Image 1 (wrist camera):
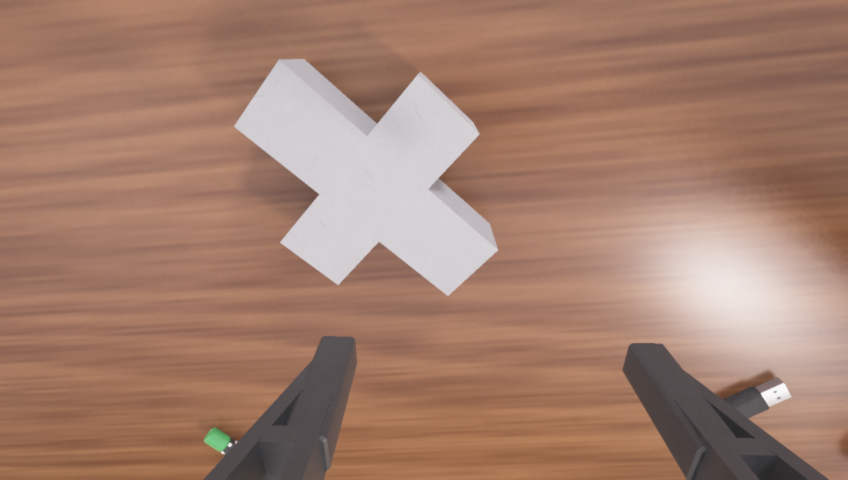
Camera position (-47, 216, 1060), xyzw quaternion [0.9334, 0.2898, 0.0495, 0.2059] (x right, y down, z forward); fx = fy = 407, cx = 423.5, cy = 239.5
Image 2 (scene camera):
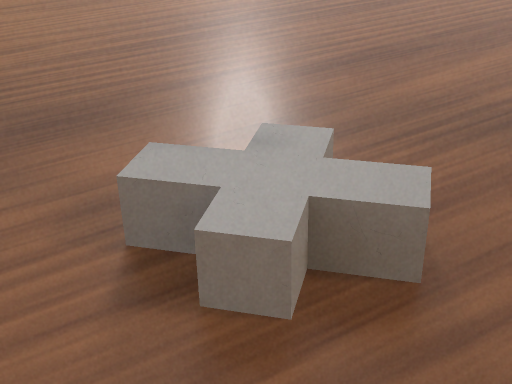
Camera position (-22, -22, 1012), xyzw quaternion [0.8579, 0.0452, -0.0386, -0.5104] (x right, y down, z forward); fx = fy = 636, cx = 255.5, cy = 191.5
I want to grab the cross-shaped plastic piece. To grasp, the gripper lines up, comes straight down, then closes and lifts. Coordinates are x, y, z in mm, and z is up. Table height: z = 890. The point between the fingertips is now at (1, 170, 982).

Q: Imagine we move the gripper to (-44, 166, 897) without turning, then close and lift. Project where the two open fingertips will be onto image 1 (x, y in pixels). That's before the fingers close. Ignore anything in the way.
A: (293, 170) and (449, 172)

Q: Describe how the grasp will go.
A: It's held firmly, and lifts cleanly.
